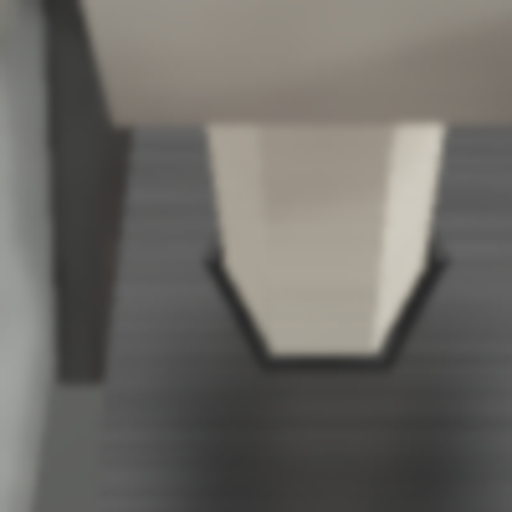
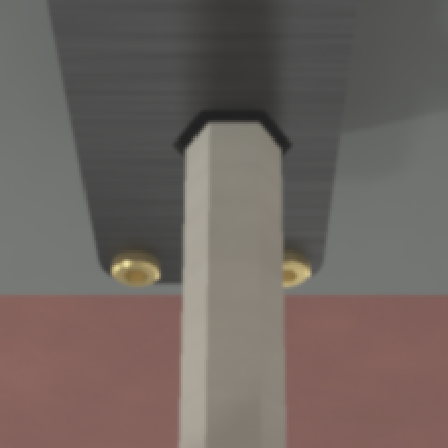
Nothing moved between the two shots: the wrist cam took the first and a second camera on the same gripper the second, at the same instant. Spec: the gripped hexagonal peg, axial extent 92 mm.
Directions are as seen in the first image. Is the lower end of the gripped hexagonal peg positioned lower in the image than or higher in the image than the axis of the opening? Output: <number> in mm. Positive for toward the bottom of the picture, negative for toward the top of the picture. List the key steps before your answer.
Leading end at [324, 266], opening at [326, 258]
Gap along the axis ≈ 1.3 mm
Pushed straight in, it lands at [324, 271]
Its miss has a component of 12.4 px toward the bottom of the picture
Scale that way ≈ 16.81 px/mm
Offset = 12.4 / 16.81 = 0.7 mm
Final answer: 0.7

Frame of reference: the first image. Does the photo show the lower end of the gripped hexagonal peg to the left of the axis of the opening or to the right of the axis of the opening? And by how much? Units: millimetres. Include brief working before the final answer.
Leading end at [324, 266], opening at [326, 258]
Gap along the axis ≈ 1.3 mm
Pushed straight in, it lands at [324, 271]
Its miss has a component of 2.1 px to the left
Scale that way ≈ 16.47 px/mm
Offset = 2.1 / 16.47 = 0.1 mm
Final answer: 0.1 mm left

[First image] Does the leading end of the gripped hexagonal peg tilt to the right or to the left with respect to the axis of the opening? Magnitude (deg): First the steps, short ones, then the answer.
Leading end at [324, 266]
50 mm back along its center line: [326, 27]
If it were straight, that would be at [323, 27]
The difference has a component of 3.2 px to the right
At about 22.42 px/mm, that's 3.2 / 22.42 = 0.1 mm
Its rear end leans asin(0.1 / 50) = 0° that way
Final answer: 0°
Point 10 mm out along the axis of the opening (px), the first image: [326, 221]
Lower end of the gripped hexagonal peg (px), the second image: [233, 149]
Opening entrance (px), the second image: [232, 145]
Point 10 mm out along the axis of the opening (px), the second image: [232, 211]
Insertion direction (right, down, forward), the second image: [0.00, -0.92, 0.40]
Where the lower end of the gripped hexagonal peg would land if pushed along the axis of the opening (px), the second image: [233, 141]
